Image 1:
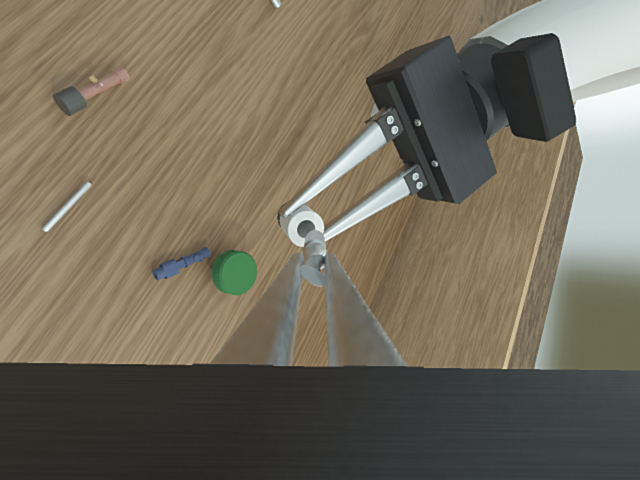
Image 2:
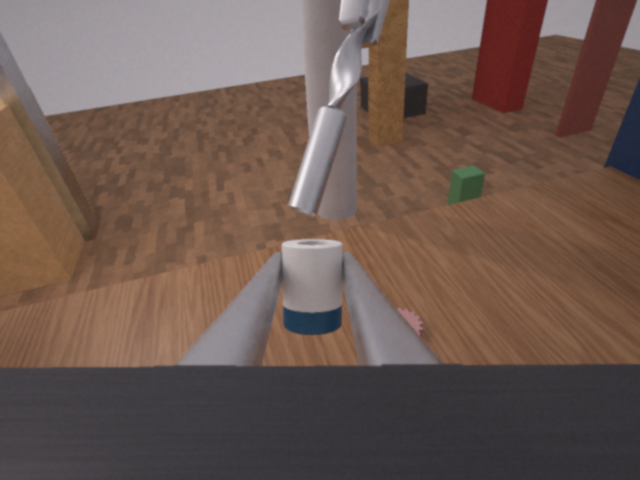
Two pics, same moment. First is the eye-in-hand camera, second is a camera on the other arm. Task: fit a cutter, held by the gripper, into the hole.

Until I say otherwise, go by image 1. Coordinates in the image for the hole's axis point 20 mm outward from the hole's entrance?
[314, 237]

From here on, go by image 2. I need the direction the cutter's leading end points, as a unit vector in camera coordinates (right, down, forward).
[-0.29, 0.95, -0.05]

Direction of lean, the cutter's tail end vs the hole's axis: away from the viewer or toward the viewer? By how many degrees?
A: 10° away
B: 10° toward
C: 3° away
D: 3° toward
A

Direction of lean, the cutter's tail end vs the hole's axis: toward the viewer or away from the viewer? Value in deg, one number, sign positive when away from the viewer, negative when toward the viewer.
10

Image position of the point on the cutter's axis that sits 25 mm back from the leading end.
[319, 157]

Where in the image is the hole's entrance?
[312, 243]

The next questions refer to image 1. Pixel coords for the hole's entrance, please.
[306, 229]

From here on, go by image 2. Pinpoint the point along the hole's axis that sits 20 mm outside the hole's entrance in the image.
[312, 196]

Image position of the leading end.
[301, 213]

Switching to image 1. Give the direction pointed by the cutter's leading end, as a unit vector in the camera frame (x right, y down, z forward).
[0.00, -0.14, 0.99]

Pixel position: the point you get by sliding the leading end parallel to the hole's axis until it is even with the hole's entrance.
[309, 234]

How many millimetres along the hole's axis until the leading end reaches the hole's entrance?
13 mm

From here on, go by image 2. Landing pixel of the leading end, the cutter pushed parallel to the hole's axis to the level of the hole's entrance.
[301, 243]

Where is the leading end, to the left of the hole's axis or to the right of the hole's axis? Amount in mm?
4 mm left

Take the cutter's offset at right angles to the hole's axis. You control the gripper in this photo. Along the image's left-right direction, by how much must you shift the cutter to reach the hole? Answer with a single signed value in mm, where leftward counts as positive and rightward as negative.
-4 mm

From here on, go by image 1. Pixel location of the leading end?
[315, 239]

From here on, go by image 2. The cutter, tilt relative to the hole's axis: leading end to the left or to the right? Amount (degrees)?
18° left

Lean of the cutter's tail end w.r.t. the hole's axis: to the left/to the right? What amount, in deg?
18° right

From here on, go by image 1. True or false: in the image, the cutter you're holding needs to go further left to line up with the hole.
True

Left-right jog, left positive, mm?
2 mm
